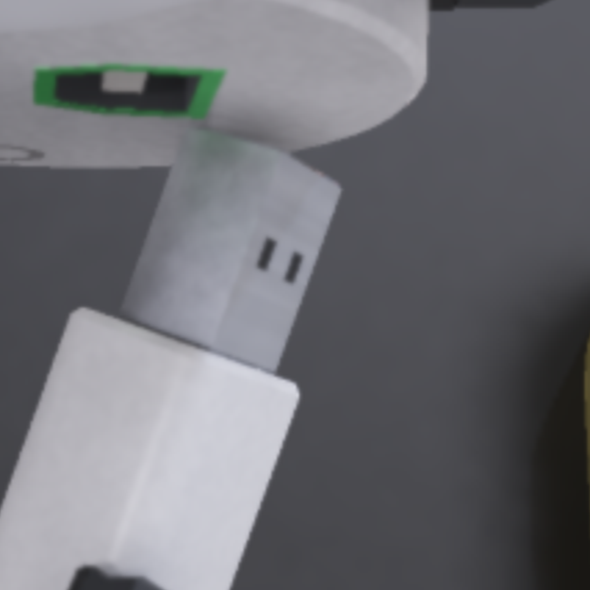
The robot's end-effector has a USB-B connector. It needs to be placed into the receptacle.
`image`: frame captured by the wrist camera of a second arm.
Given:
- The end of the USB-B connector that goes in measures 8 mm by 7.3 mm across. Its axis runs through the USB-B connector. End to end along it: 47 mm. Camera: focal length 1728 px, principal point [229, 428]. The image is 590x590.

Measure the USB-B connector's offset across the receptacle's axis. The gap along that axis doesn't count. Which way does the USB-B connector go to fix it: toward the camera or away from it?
Toward the camera, 7 mm.
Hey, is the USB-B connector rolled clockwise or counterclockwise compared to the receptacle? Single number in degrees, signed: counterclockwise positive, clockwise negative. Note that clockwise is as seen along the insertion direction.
36
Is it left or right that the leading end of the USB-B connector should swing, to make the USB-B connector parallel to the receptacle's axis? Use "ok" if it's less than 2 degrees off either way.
left
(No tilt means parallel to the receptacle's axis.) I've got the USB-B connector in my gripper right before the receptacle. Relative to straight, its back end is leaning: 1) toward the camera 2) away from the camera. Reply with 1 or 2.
2
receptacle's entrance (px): [124, 90]
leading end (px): [261, 151]
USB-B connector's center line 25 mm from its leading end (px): [115, 554]
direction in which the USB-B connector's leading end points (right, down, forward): [0.34, -0.94, -0.04]
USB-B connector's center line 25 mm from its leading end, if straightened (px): [255, 583]
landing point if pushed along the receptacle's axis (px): [262, 126]
